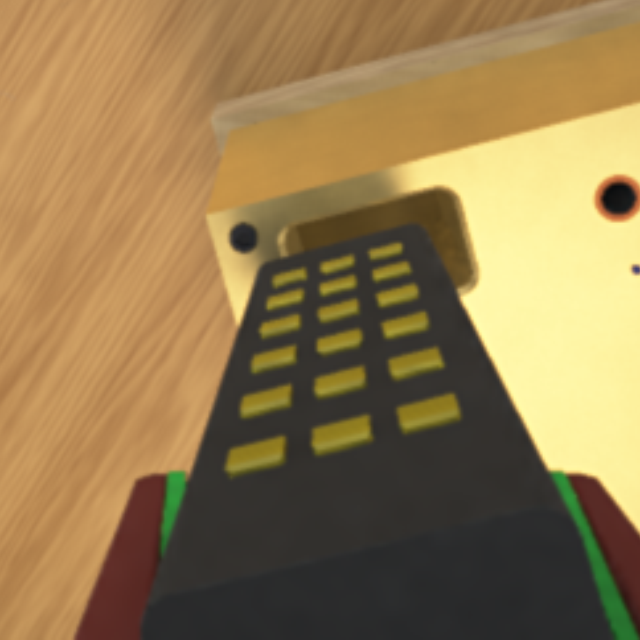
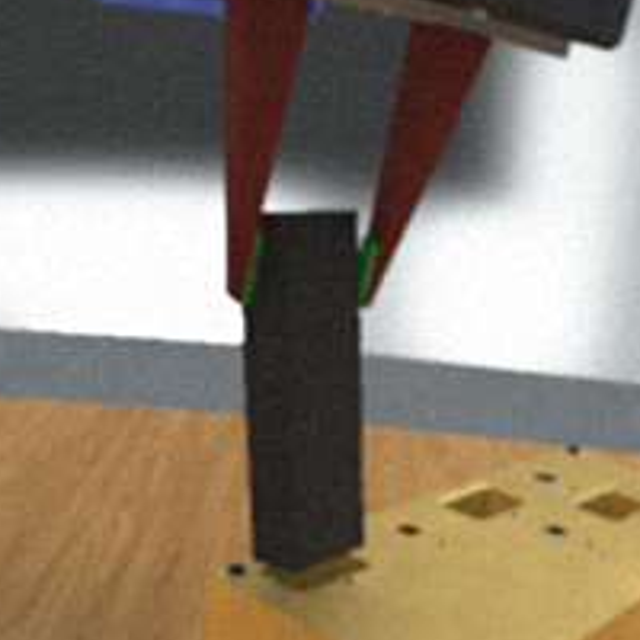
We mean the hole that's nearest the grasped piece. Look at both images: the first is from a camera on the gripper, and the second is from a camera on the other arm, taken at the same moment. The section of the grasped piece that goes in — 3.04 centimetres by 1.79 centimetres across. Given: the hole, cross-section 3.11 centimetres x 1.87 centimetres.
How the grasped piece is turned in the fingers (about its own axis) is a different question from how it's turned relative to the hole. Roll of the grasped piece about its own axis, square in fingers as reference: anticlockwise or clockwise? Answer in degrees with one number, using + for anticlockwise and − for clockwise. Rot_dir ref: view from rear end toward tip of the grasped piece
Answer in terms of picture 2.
16

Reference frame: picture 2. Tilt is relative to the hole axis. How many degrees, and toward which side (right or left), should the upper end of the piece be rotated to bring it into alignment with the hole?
7° to the right

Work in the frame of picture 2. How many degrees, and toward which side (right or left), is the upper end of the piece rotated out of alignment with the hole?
7° to the left

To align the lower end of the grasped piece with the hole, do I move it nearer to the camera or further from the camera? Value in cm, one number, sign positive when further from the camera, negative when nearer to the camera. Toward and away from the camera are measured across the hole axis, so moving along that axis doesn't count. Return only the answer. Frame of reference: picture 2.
0.58

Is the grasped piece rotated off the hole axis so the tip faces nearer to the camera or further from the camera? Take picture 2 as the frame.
nearer

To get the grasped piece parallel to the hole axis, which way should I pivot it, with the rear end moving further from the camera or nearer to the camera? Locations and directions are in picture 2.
nearer

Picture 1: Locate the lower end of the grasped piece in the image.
(352, 293)

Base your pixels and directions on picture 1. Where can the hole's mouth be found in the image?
(378, 258)

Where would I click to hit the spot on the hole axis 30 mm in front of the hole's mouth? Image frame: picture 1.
(399, 336)

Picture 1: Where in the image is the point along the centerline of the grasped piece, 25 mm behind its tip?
(356, 341)

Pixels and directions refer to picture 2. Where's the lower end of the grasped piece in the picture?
(309, 552)

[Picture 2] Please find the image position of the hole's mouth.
(316, 565)

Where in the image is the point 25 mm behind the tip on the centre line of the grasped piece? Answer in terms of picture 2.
(306, 466)

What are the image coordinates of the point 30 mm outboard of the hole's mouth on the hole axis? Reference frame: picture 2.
(325, 468)

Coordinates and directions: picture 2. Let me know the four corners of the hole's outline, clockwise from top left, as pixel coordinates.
(254, 567), (329, 540), (375, 562), (300, 592)

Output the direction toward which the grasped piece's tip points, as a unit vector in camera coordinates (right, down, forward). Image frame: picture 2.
[0.04, 0.95, 0.30]

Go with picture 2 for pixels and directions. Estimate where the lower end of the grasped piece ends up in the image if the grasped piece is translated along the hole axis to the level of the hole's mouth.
(307, 573)

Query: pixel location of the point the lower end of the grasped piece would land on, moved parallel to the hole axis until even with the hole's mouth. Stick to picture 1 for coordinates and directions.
(349, 278)

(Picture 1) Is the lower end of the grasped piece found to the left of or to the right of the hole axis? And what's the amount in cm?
0.58 cm left

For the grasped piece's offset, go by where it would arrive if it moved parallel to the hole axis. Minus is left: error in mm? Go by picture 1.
-5.8 mm
